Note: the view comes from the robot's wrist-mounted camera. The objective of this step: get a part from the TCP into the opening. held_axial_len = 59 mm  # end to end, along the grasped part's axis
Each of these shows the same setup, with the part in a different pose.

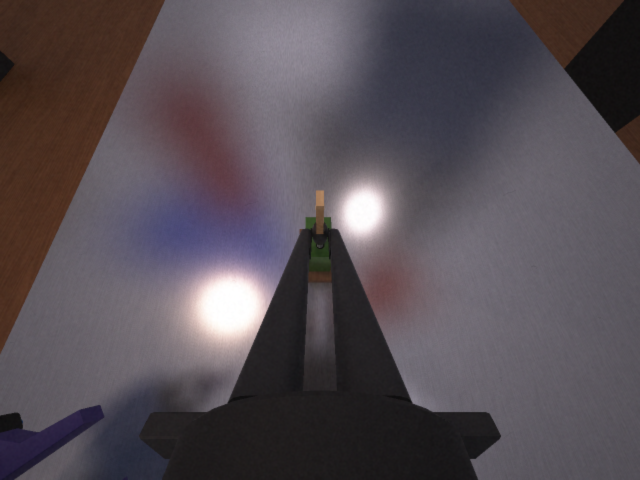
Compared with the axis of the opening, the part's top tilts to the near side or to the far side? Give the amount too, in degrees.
0°
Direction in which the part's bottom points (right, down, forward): [0.00, 0.42, 0.91]

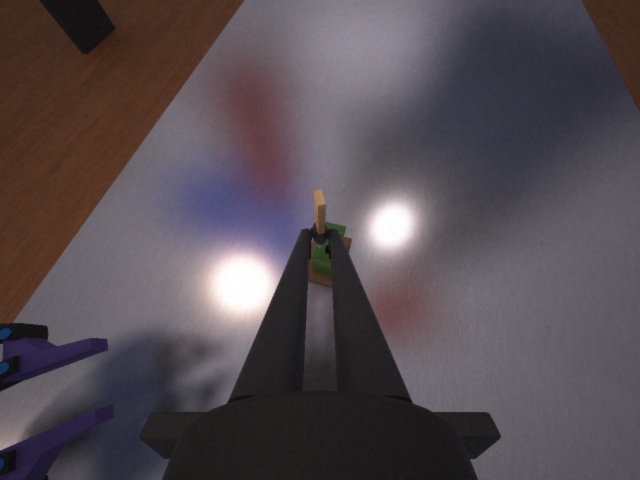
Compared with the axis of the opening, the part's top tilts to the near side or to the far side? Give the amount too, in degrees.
Far side, 1°
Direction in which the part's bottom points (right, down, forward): [0.00, 0.43, 0.90]

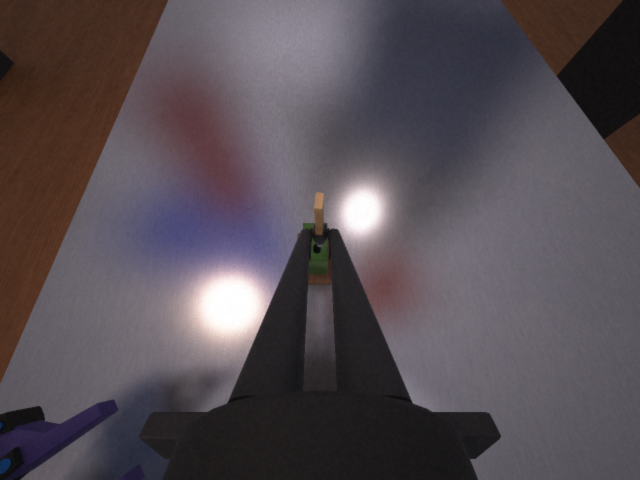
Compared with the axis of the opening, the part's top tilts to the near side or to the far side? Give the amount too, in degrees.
Near side, 2°
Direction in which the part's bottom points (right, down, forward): [0.01, 0.39, 0.92]

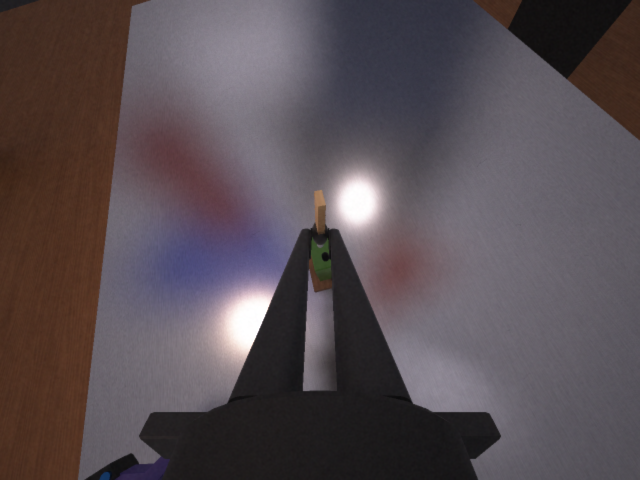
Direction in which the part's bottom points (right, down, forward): [0.00, 0.42, 0.91]
